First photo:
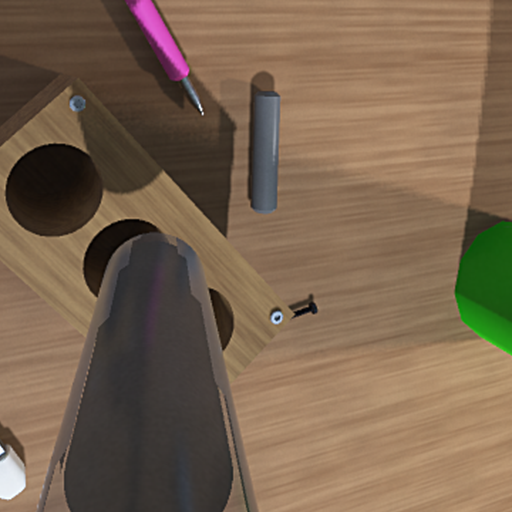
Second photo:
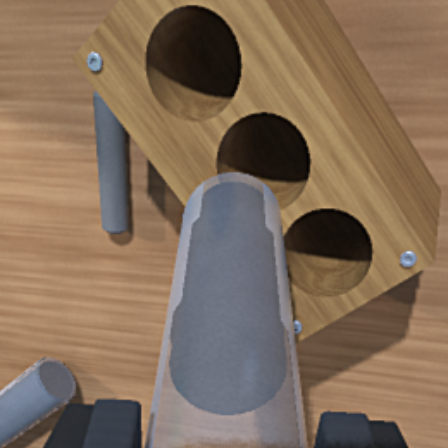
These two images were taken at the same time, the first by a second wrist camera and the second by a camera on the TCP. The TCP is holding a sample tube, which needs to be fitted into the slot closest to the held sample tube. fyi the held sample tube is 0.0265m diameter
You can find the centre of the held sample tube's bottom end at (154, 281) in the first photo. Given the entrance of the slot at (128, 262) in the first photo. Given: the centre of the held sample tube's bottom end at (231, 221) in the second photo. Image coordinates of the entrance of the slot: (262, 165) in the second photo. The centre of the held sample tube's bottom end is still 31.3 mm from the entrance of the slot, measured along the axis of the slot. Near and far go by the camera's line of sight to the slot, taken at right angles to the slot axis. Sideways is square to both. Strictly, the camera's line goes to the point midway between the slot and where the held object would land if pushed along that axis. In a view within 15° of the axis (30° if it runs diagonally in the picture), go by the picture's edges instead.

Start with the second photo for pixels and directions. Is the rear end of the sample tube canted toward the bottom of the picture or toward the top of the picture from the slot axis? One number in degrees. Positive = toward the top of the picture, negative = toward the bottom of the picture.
-1

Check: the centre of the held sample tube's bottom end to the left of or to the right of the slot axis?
left

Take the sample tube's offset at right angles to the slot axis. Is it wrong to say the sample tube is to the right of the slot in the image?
Yes

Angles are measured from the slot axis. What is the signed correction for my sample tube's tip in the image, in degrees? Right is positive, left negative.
14°

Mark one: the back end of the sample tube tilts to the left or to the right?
right

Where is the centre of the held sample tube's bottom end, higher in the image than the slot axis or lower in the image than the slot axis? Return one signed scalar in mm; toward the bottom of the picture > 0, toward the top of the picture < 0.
6

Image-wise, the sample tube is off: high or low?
Low

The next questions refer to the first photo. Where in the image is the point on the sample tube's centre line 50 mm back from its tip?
(151, 386)

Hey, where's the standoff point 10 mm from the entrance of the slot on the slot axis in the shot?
(135, 274)

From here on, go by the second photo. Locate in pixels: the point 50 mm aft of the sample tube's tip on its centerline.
(229, 312)

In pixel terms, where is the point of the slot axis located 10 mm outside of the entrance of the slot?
(254, 175)

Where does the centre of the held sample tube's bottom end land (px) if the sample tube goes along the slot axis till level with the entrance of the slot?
(258, 186)

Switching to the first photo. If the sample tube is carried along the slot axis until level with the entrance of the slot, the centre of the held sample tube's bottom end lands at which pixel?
(131, 243)

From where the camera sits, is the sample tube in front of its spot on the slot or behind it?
in front
